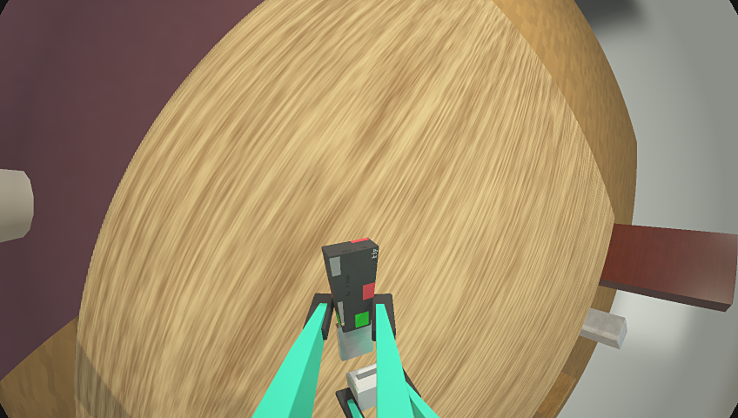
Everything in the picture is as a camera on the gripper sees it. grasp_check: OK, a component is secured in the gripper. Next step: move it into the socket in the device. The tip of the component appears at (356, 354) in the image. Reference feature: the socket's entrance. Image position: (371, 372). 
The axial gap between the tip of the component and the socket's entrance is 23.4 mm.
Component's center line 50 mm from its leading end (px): (352, 289)
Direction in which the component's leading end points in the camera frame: [0.02, 0.96, 0.28]
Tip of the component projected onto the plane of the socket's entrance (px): (358, 376)
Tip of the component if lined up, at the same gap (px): (370, 350)
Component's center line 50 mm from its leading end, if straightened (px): (352, 289)
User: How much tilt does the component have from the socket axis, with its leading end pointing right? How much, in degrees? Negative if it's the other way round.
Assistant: 0.0
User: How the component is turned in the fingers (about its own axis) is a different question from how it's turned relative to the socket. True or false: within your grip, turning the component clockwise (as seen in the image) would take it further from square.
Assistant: False
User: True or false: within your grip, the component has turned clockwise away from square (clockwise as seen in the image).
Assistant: False
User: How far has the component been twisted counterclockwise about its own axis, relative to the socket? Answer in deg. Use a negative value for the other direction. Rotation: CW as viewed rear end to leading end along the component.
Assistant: -0.3
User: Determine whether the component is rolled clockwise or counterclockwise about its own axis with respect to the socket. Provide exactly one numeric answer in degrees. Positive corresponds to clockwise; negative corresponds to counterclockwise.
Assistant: 0.3
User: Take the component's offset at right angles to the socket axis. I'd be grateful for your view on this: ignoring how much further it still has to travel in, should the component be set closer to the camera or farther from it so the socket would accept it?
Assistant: farther
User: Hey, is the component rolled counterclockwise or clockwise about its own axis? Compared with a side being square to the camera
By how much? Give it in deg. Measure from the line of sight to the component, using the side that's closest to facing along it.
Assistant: Counterclockwise, 20.6°
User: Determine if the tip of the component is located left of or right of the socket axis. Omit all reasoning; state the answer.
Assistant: Left
